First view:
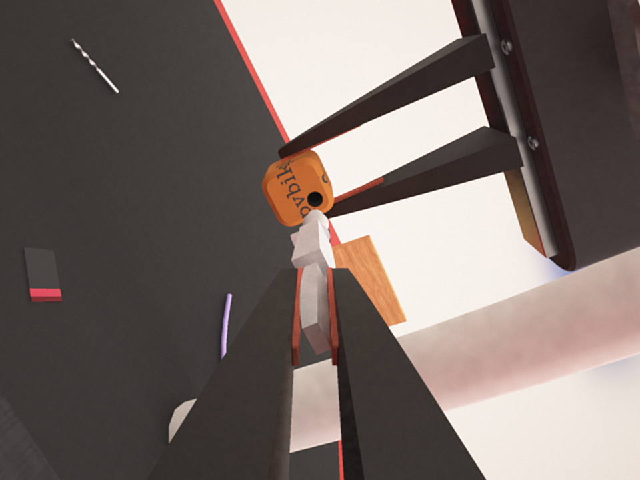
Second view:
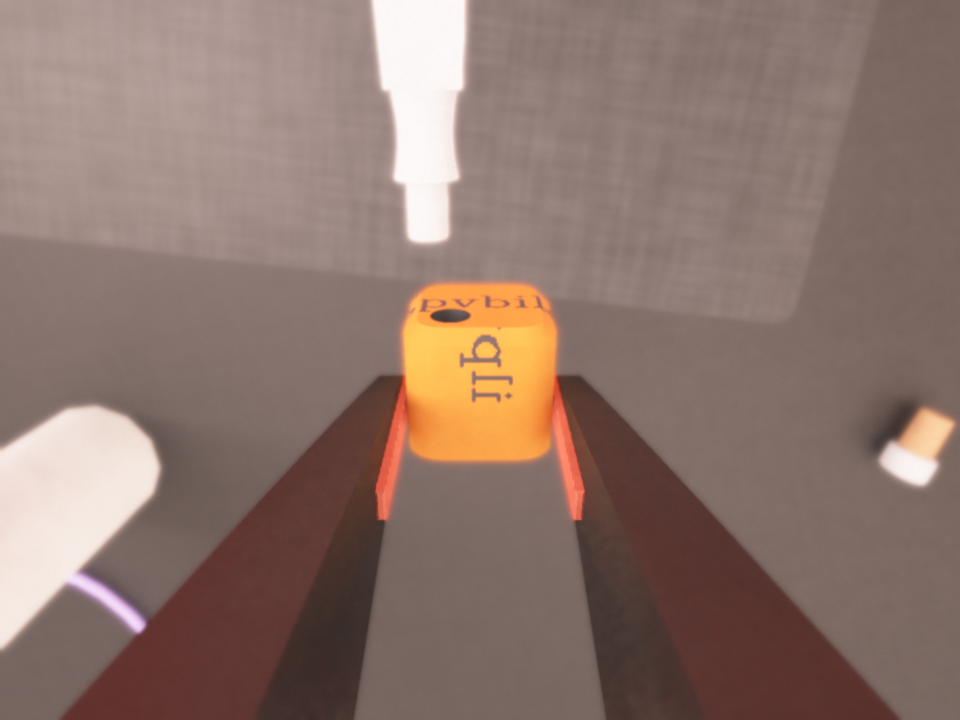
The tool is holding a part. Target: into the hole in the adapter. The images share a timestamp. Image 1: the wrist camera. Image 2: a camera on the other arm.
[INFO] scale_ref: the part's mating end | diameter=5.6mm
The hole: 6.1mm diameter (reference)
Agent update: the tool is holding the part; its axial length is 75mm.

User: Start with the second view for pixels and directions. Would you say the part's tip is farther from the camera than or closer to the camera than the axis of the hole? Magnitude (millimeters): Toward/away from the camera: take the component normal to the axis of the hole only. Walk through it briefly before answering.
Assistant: The second view: tip at (428, 236), hole at (450, 315)
The first view: tip at (315, 216), hole at (314, 199)
Let g be the gap along the axis, d the offset away from the second view's camera, and s the offset to the right in the second view
s ≈ -2.8 mm
In the second view it looks 11.1 mm out along the axis: 0.93 g + 0.36 d + 0.01 s = 11.1
In the first view it looks 0.2 mm across the axis (right is positive): -0.88 d - 0.47 s = 0.2
Solving: g = 11.5 mm, d = 1.3 mm
Answer: farther, 1.3 mm

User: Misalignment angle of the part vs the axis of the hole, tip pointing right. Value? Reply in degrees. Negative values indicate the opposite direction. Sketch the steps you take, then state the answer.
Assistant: Tip at (428, 236)
20 mm back along its center line: (423, 83)
If it were straight, that would be at (423, 83)
The difference has a component of 0.0 px left
At about 7.8 px/mm, that's 0.0 / 7.8 = 0.0 mm
Its rear end leans asin(0.0 / 20) = 0° that way
Answer: 0

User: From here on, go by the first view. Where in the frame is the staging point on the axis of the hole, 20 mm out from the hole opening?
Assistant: (315, 216)

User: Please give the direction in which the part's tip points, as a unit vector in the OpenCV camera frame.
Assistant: [-0.01, -0.36, 0.93]

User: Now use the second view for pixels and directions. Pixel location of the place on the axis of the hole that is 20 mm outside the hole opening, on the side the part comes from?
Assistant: (447, 176)

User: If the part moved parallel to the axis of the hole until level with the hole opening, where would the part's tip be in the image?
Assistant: (431, 312)

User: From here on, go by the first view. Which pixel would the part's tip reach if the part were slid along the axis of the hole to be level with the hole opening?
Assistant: (315, 207)
